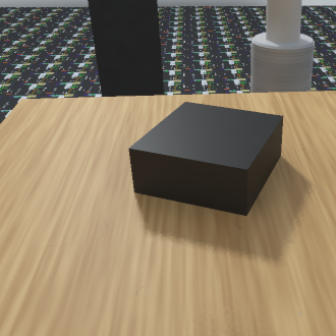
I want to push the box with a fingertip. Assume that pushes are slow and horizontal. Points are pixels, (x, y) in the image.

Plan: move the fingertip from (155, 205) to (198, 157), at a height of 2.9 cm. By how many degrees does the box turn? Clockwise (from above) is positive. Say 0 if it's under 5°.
0
